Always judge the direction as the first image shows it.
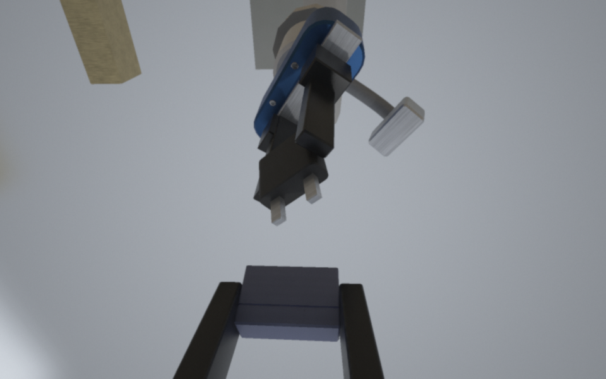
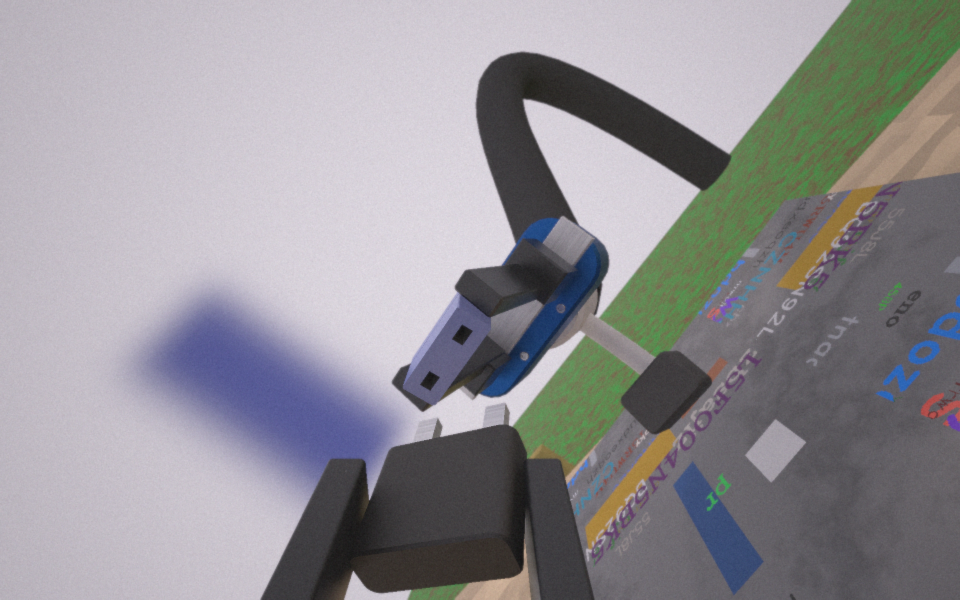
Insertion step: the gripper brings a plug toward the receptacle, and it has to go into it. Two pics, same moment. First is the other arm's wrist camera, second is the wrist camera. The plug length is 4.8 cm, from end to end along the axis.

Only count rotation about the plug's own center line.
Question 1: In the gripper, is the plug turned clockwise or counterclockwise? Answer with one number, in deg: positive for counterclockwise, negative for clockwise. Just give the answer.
-20
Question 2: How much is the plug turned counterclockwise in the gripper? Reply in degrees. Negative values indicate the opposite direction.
-20
